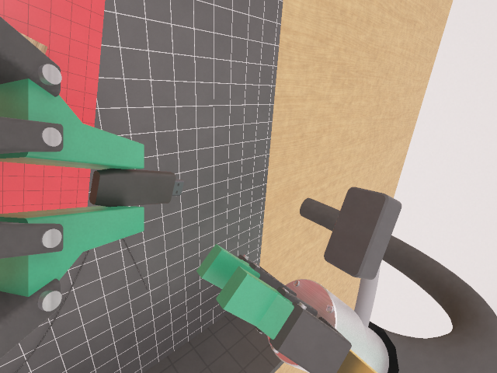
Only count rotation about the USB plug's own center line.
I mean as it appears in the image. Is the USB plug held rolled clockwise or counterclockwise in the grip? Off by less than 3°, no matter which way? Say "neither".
Clockwise
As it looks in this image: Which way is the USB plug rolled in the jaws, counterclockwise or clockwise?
Clockwise
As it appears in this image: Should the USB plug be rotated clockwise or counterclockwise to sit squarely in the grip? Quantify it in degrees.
Counterclockwise, 19°
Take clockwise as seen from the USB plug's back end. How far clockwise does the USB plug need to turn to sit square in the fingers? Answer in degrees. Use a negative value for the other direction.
-19
